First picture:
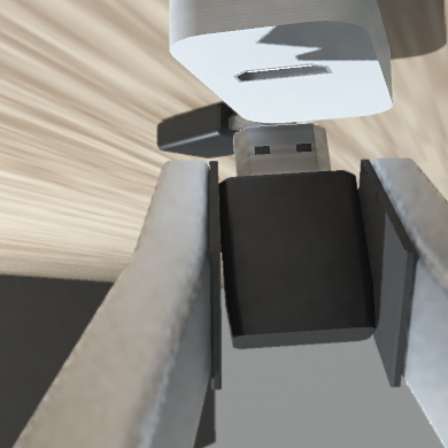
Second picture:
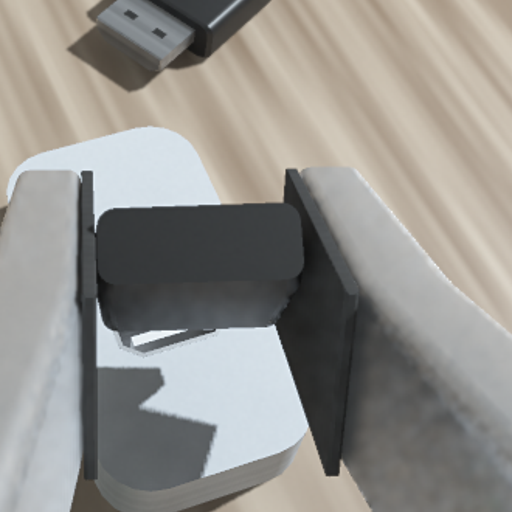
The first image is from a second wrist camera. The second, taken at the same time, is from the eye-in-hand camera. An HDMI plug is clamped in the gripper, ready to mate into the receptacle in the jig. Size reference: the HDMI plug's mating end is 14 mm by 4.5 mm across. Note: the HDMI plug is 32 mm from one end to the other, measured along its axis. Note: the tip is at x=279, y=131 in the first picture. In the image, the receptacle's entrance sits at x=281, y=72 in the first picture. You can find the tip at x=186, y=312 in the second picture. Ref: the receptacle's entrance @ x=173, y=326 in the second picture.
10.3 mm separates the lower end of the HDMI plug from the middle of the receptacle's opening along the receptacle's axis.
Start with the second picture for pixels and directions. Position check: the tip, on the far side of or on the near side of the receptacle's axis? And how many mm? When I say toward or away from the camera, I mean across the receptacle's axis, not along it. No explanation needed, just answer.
3.1 mm to the near side
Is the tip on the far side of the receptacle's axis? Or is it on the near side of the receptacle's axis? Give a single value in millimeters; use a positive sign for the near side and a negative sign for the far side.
+3.1
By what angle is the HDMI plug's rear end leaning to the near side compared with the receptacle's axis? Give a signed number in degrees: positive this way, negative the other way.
+17
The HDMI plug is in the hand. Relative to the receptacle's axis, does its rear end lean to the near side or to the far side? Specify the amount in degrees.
17° to the near side
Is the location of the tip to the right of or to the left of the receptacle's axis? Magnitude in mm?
1.4 mm right
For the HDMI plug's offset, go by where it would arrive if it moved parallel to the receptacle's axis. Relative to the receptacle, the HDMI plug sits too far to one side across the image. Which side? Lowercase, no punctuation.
right
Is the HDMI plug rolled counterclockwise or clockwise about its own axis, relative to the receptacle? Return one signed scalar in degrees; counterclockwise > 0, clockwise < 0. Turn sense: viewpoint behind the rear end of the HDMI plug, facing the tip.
-18
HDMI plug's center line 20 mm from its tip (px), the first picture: x=293, y=254
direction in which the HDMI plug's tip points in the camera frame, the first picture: [-0.07, -0.90, 0.42]
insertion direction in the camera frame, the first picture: [-0.01, -0.99, 0.15]
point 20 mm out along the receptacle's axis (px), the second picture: x=184, y=247
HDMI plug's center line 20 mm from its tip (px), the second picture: x=193, y=273
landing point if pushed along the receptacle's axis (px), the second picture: x=180, y=349
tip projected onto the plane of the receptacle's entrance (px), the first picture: x=277, y=66
